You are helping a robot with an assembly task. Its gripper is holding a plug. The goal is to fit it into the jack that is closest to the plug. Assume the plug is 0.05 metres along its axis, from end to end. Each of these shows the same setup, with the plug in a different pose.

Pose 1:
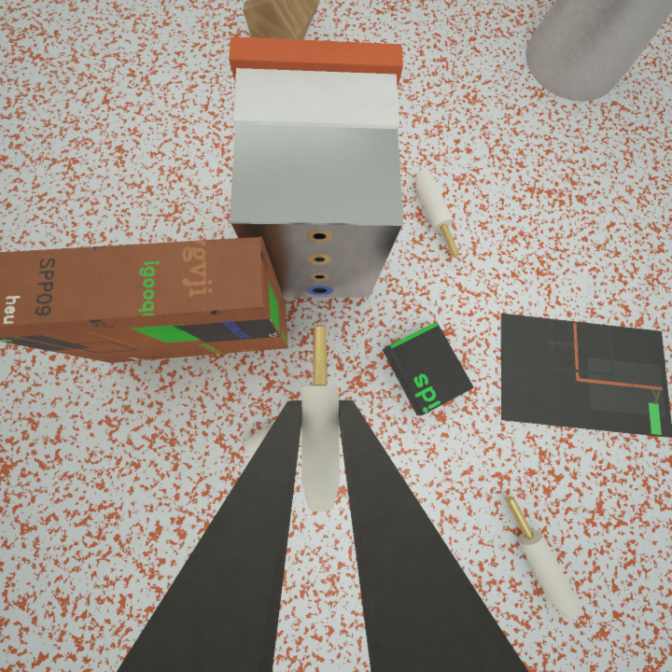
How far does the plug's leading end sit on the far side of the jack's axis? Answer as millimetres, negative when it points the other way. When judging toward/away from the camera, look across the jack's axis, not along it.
0.0
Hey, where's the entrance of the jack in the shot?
[319, 236]
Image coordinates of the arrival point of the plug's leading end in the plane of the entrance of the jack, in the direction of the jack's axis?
[319, 236]
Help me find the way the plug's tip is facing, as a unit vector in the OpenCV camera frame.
[-0.02, -0.98, 0.20]

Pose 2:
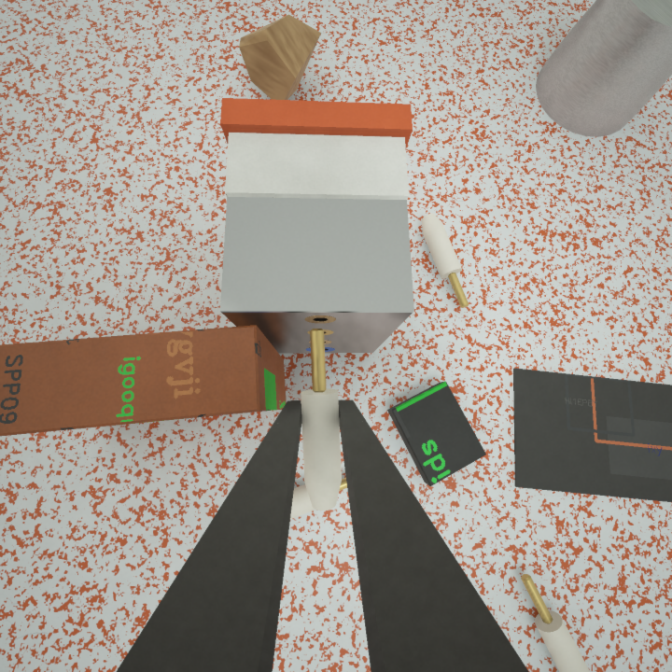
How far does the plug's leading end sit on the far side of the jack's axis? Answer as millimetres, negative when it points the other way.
0.1
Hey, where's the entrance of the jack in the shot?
[320, 319]
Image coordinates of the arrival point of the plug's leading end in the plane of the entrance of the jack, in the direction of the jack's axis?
[316, 319]
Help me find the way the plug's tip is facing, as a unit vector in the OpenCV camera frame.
[-0.04, -1.00, 0.00]

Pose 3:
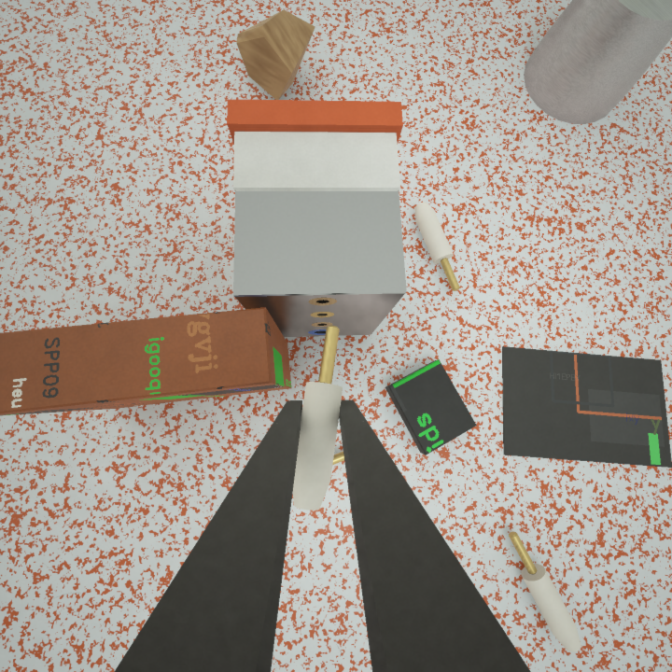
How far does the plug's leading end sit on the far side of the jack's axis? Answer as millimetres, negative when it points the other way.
-2.7
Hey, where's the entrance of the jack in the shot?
[322, 301]
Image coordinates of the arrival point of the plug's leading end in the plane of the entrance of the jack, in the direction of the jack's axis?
[332, 298]
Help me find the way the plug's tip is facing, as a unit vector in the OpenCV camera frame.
[0.13, -0.95, 0.28]

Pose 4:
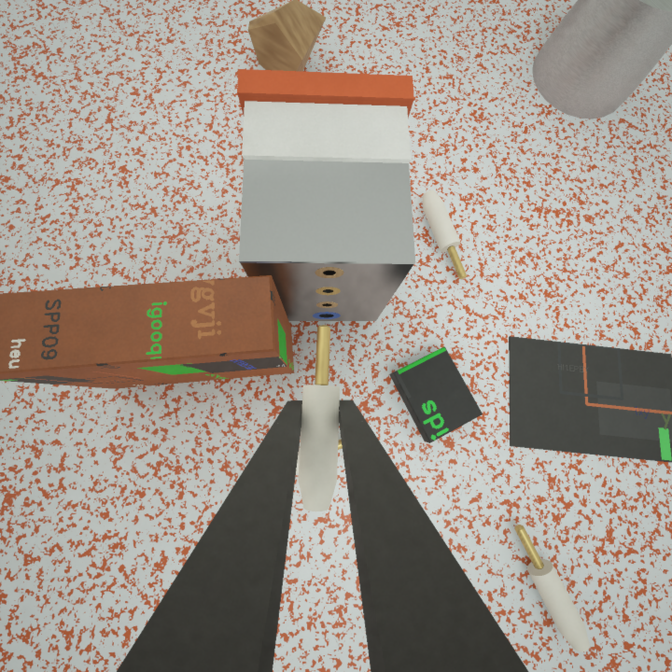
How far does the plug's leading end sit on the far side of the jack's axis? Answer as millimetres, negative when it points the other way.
-0.2
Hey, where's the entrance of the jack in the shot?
[329, 272]
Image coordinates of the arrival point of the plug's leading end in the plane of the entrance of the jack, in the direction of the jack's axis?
[323, 272]
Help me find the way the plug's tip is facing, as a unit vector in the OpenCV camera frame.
[0.03, -0.98, 0.22]
